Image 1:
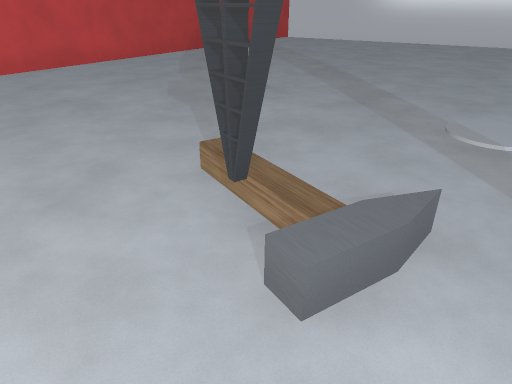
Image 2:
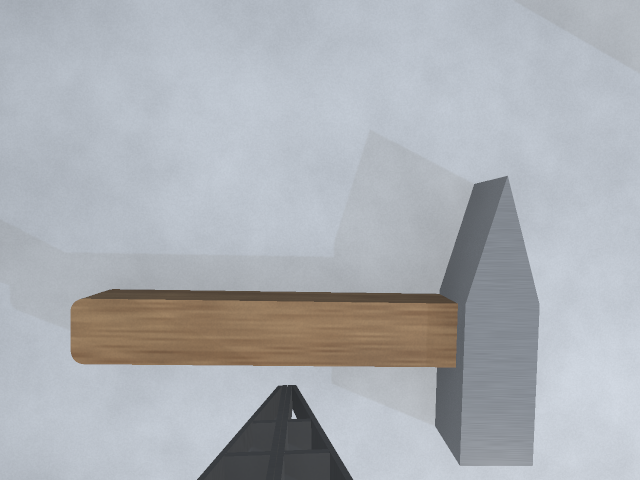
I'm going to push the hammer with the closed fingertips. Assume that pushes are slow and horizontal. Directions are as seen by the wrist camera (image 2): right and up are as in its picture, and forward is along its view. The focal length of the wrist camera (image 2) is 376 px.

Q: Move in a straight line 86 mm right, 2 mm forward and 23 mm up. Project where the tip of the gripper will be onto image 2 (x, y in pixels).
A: [497, 338]

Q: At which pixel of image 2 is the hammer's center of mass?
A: [465, 338]

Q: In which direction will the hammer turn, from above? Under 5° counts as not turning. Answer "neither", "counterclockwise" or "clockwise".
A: neither
